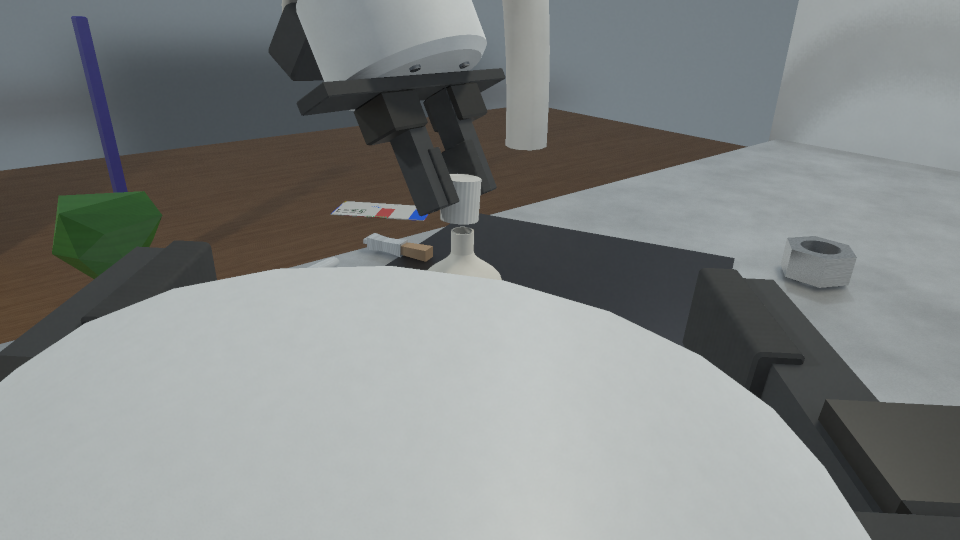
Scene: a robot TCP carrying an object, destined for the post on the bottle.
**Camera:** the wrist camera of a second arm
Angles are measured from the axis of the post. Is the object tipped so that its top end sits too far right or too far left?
right
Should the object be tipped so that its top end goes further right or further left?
left
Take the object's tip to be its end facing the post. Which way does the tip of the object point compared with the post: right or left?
Left
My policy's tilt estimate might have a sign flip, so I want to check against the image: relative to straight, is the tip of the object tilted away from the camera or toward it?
The tip is tilted toward the camera.
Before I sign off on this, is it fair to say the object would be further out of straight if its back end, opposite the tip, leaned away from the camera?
Yes
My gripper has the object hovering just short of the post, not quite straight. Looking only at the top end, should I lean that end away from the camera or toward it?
Toward the camera.
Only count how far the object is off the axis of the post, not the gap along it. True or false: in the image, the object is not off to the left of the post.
False
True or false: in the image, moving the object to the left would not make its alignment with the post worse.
False
